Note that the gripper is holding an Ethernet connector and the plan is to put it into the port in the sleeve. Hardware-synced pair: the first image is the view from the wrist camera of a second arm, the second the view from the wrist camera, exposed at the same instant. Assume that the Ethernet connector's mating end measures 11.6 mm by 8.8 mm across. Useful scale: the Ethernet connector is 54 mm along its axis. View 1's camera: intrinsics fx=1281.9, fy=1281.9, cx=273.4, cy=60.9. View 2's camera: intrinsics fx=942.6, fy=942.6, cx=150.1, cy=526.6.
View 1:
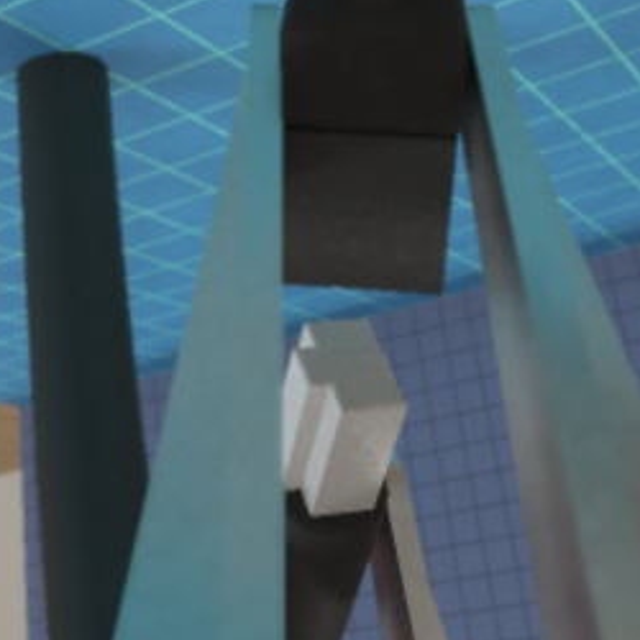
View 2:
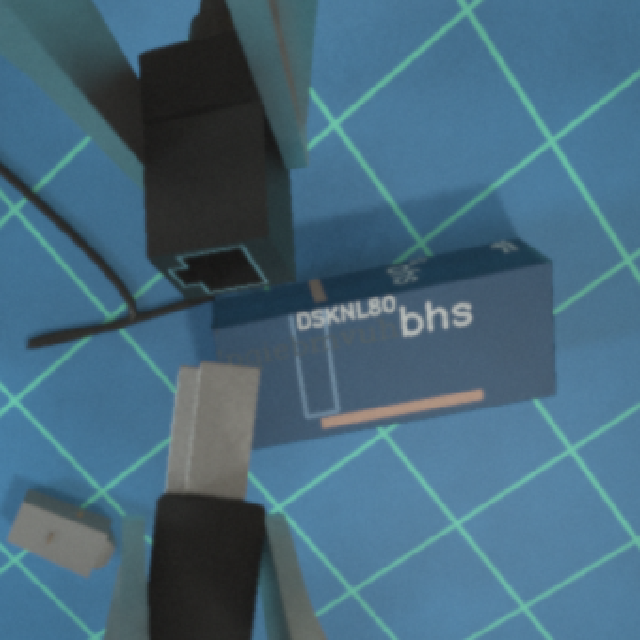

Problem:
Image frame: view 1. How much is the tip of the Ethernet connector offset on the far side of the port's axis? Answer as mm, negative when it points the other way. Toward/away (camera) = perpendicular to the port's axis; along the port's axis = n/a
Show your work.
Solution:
View 1: tip at [355, 361], port at [361, 236]
View 2: tip at [225, 374], port at [224, 270]
Let g be the gap along the axis, d the offset away from view 1's camera, and s the offset to the right in view 1
s ≈ 0.1 mm
In view 1 it looks 11.9 mm out along the axis: 0.79 g - 0.61 d = 11.9
In view 2 it looks 11.8 mm out along the axis: 0.93 g + 0.35 d - 0.09 s = 11.8
Solving: g = 13.5 mm, d = -2.1 mm
=> -2.1
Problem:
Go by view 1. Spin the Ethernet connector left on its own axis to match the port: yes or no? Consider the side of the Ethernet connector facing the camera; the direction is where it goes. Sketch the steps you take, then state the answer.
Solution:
Across its tip, its midline runs from [312, 364] to [397, 358]
Matched to the port, that would run from [310, 352] to [400, 370]
So it's rolled about 21° right
=> yes
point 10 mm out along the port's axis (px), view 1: [356, 319]
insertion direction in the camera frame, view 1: [0.01, -0.87, -0.50]
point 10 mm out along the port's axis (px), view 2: [228, 350]
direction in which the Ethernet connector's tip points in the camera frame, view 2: [0.12, -0.99, 0.04]
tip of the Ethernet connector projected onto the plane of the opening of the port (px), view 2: [220, 264]
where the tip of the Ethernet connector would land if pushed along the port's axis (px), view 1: [361, 250]
